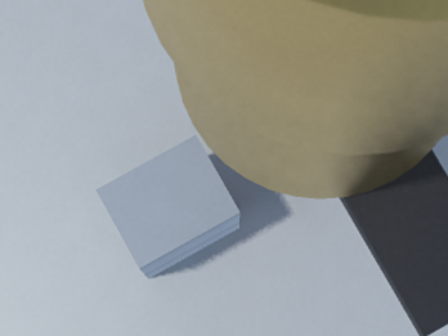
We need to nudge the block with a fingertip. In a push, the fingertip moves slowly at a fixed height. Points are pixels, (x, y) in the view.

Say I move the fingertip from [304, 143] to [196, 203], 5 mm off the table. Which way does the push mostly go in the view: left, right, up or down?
left

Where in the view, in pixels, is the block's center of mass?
[171, 210]

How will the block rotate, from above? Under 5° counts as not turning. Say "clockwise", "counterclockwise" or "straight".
straight
